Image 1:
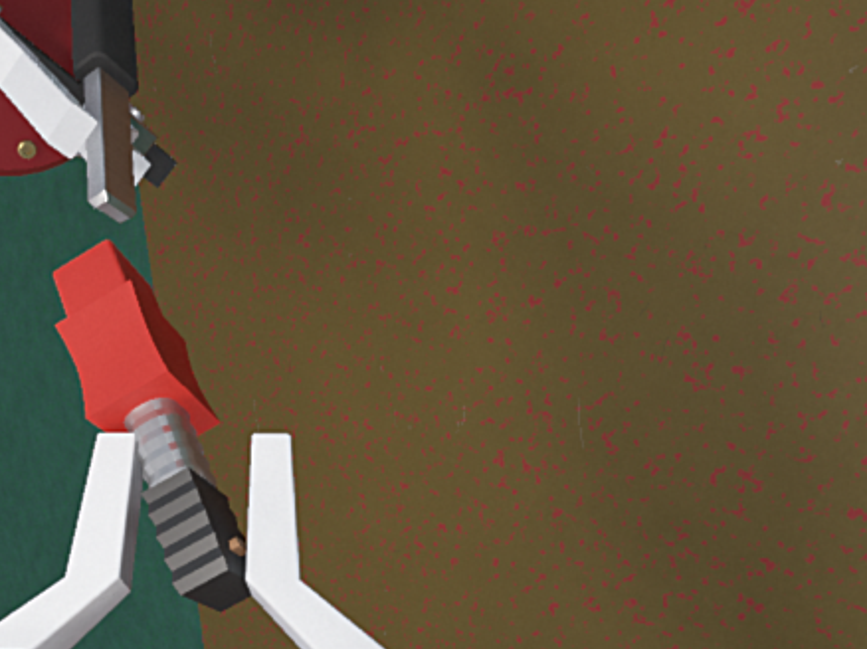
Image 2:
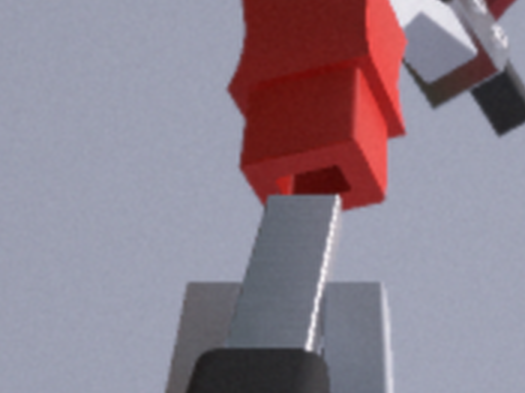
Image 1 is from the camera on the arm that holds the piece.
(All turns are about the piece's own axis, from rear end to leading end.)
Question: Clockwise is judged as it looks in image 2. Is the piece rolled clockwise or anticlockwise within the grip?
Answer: Clockwise
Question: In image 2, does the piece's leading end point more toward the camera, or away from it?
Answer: Toward
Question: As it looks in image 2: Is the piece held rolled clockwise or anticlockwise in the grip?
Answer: Clockwise
